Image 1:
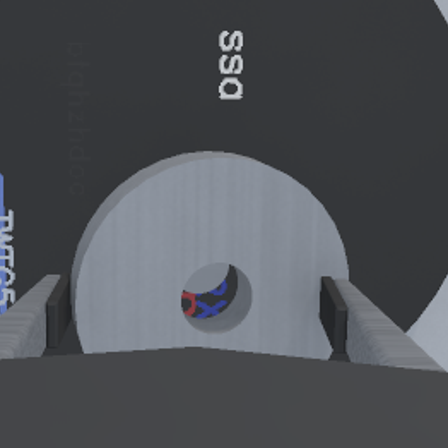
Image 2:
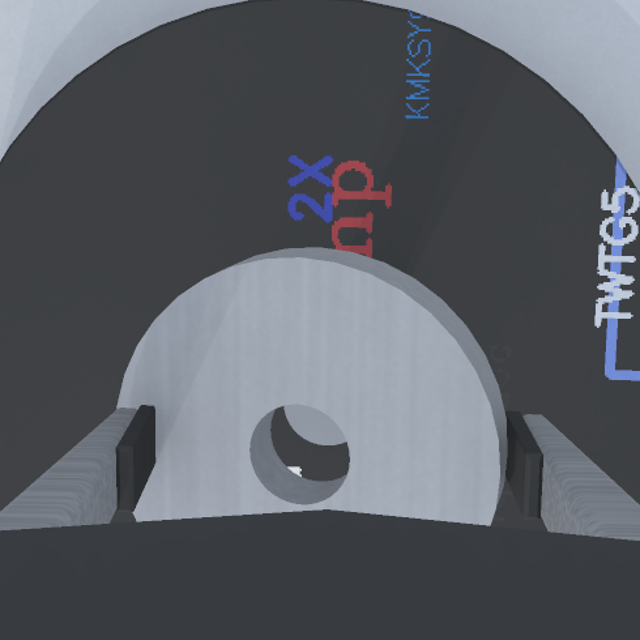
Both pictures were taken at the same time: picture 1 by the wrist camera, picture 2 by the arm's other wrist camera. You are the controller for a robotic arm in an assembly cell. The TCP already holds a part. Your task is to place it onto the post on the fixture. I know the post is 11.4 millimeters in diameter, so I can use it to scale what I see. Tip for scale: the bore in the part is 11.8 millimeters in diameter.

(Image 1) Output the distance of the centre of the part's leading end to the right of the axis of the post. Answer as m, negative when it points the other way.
0.0000
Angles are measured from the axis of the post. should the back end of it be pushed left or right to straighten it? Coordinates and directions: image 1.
left
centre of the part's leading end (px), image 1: [204, 284]
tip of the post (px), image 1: [198, 263]
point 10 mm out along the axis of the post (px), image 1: [202, 279]
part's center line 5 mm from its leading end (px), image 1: [212, 293]
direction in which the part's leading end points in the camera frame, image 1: [-0.22, -0.17, 0.96]
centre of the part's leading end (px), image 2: [317, 434]
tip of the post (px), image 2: [326, 403]
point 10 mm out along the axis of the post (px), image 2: [320, 426]
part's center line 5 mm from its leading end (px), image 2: [306, 446]
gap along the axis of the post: 0.0134 m
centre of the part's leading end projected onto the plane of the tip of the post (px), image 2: [326, 403]
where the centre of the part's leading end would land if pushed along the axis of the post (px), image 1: [198, 263]
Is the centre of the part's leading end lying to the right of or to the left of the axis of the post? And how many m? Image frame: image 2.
0.0000 m
